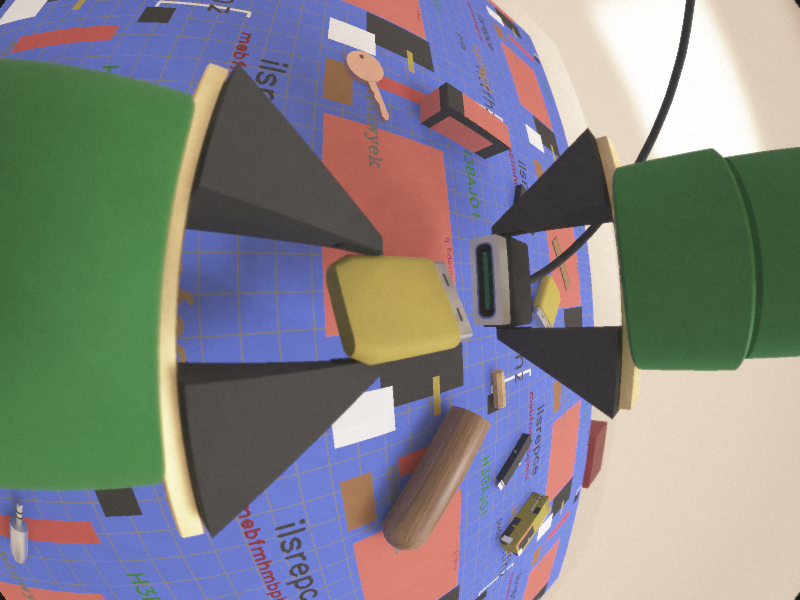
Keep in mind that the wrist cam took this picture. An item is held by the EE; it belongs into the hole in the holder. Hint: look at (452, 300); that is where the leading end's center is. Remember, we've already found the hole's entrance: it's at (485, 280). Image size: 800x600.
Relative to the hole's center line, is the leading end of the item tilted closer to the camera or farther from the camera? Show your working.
If it were straight, the item would be seen about 36° from end-on
It's seen about 43° from end-on
Its rear end leans 43 - 36 = 7° farther from the camera, so its leading end points closer to the camera
Final answer: Closer

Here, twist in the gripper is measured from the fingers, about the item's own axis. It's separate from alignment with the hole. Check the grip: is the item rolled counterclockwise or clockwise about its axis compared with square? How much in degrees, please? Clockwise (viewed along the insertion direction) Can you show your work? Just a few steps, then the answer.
Across its leading end, its midline runs from (438, 264) to (467, 340)
Square in the fingers, that would run from (449, 258) to (455, 342)
So it's rolled about 23° counterclockwise
Final answer: Counterclockwise, 23°

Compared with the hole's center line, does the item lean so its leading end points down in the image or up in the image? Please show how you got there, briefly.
Leading end at (452, 300)
30 mm back along its center line: (389, 305)
If it were straight, that would be at (395, 299)
The difference has a component of 6.3 px down in the image
At about 3.12 px/mm, that's 6.3 / 3.12 = 2.0 mm
Its rear end leans asin(2.0 / 30) = 4° that way, so its leading end points up in the image
Final answer: Up

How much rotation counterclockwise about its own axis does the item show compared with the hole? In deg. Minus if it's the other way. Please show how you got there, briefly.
Across its leading end, its midline runs from (438, 264) to (467, 340)
Matched to the hole, that would run from (449, 258) to (455, 342)
So it's rolled about 23° counterclockwise
Final answer: 23

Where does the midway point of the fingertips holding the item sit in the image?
(377, 305)

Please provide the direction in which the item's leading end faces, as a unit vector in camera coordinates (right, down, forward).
[0.80, -0.05, 0.60]

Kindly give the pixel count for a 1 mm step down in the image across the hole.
2.2

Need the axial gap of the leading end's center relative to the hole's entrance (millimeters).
24.6 mm

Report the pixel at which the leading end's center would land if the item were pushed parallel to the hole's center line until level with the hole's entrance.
(484, 301)
